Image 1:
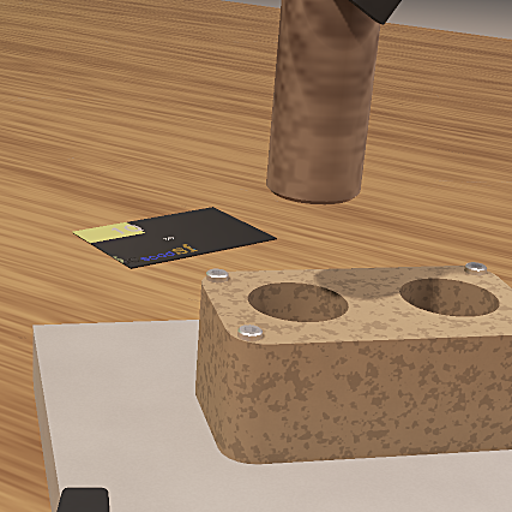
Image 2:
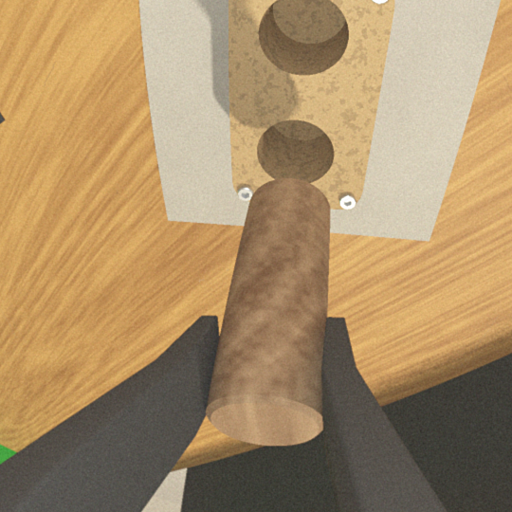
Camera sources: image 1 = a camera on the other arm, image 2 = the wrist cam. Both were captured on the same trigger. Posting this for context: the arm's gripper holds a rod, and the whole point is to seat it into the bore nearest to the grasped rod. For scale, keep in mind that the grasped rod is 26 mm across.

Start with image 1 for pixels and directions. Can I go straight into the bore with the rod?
Yes. It's lined up and straight, so guide it straight in.
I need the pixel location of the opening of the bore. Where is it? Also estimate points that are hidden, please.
(297, 301)
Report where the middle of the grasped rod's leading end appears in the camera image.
(312, 191)
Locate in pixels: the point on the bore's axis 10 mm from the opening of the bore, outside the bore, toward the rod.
(301, 269)
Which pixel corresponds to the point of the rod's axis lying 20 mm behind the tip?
(319, 119)
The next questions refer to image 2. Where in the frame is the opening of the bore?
(295, 154)
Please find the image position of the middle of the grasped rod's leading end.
(289, 209)
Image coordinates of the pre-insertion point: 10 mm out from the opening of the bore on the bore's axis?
(292, 168)
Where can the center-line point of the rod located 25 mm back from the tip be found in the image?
(282, 266)
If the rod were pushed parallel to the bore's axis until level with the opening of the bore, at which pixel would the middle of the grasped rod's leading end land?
(298, 152)
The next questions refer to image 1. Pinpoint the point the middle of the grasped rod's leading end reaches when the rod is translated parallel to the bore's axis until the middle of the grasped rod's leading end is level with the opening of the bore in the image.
(301, 302)
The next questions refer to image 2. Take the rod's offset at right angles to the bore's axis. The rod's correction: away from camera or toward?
Away from the camera.
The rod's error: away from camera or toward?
Toward the camera.
